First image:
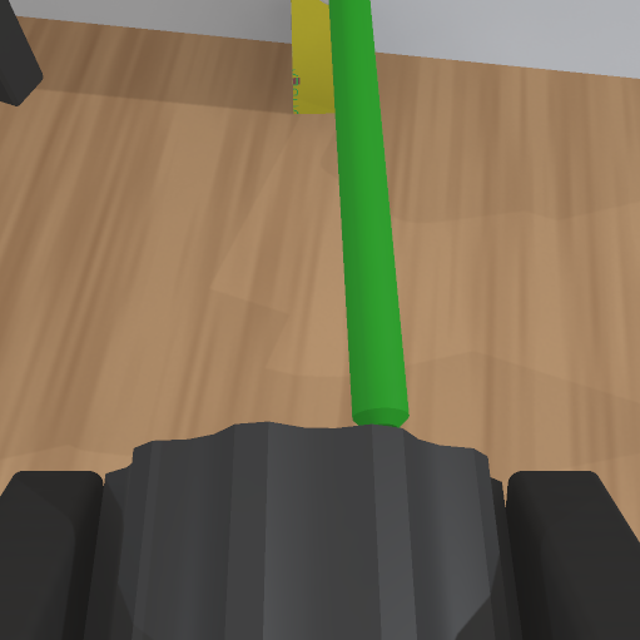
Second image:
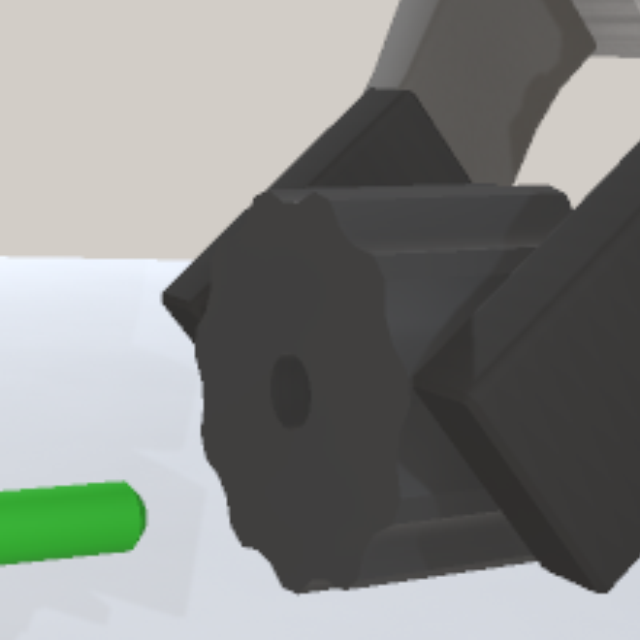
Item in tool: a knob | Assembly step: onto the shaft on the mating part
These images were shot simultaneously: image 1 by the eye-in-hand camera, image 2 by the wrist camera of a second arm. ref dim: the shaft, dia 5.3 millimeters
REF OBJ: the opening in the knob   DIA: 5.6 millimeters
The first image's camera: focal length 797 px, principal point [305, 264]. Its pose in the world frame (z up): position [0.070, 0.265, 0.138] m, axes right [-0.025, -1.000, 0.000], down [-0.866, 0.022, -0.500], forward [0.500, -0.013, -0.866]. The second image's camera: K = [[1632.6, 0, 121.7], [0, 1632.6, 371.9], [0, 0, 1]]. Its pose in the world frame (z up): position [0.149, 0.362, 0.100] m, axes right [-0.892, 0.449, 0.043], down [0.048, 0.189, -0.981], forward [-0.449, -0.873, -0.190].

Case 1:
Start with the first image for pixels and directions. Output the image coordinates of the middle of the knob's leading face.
[303, 489]
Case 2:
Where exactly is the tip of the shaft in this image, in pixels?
[381, 429]
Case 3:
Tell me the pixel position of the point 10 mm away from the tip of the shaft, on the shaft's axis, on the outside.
[390, 541]
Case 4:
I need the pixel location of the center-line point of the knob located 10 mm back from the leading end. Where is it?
[303, 633]
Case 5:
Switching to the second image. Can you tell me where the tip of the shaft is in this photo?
[137, 514]
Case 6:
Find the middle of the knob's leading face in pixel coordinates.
[290, 392]
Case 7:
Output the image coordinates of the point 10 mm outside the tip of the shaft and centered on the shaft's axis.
[251, 503]
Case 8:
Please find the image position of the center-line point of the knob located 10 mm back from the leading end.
[405, 381]
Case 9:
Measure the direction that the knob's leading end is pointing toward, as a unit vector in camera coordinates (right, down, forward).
[-0.90, 0.07, -0.42]
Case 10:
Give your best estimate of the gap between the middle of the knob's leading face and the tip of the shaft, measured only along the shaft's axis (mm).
8.1 mm
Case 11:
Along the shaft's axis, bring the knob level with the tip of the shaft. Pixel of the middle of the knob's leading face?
[192, 398]
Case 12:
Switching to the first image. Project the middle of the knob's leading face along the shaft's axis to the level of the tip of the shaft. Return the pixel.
[301, 390]
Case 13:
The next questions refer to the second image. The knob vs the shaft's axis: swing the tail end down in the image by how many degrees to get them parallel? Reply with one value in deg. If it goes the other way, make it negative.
1
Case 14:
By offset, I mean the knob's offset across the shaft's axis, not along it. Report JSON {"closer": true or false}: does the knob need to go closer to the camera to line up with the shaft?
{"closer": false}
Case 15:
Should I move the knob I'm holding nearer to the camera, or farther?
I should move it farther.
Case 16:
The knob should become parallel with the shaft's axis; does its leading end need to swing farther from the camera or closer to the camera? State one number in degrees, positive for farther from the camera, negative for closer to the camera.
-2
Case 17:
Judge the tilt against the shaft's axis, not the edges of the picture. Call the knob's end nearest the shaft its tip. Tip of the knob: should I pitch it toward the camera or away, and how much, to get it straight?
Toward, 2°
